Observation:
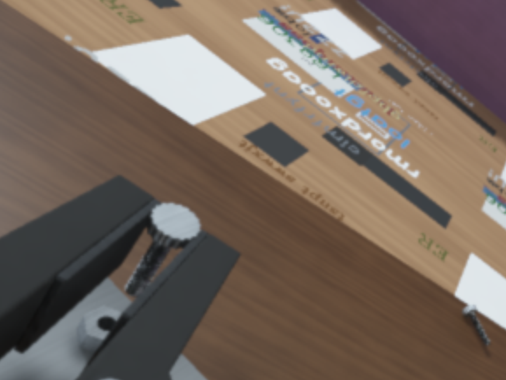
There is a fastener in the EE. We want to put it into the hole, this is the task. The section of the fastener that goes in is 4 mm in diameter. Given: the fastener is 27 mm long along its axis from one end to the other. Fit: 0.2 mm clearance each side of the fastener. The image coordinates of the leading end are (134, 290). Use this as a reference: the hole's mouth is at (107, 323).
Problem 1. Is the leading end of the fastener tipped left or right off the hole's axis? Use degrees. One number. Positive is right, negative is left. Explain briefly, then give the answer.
Leading end at (134, 290)
20 mm back along its center line: (164, 240)
If it were straight, that would be at (165, 240)
The difference has a component of 0.9 px left
At about 5.22 px/mm, that's 0.9 / 5.22 = 0.2 mm
Its back end leans asin(0.2 / 20) = 1° that way, so its leading end points right
So: 1

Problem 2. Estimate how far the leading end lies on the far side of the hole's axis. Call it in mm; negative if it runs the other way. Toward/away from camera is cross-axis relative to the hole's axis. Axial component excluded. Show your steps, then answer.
Leading end at (134, 290), hole at (107, 323)
Gap along the axis ≈ 17.5 mm
Pushed straight in, it lands at (110, 327)
Its miss has a component of 2.4 px to the near side
Scale that way ≈ 3.57 px/mm
Offset = 2.4 / 3.57 = 0.7 mm
So: -0.7

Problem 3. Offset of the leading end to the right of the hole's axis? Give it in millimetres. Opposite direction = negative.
1.1
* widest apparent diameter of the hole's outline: 20 px
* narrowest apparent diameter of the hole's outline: 15 px
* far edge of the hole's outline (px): (111, 317)
